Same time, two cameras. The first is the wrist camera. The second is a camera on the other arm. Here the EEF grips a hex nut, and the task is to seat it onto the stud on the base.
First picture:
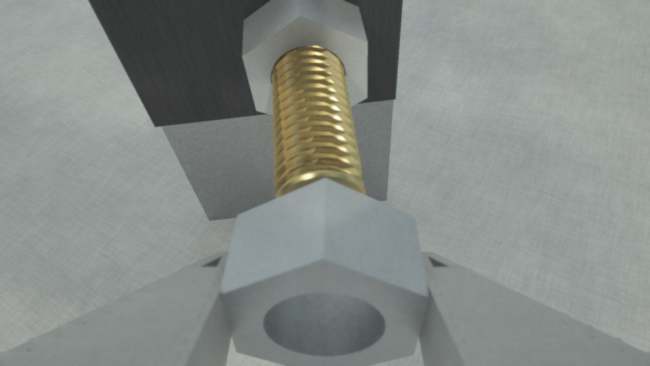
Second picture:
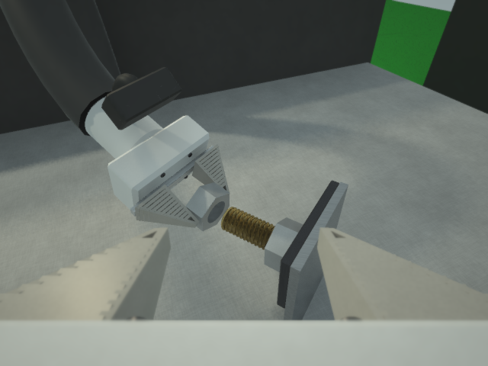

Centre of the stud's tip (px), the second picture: (227, 217)
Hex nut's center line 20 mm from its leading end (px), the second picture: (201, 201)
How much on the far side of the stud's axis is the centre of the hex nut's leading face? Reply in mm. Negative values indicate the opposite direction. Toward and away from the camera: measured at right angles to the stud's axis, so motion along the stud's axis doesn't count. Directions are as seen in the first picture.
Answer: -1
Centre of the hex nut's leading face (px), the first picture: (326, 247)
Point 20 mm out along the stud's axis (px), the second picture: (210, 209)
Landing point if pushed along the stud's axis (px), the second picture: (227, 217)
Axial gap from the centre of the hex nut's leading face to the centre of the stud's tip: 13 mm
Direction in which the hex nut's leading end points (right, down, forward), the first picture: [0.02, -0.68, 0.74]
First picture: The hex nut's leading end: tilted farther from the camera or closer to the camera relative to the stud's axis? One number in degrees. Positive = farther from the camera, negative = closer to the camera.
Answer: 9.3
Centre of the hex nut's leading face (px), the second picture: (216, 212)
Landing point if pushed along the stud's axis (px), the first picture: (321, 202)
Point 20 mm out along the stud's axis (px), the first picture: (328, 275)
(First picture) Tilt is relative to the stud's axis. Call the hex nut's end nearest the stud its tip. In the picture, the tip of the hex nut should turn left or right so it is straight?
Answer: left
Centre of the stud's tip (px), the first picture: (321, 203)
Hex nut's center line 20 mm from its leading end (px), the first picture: (324, 325)
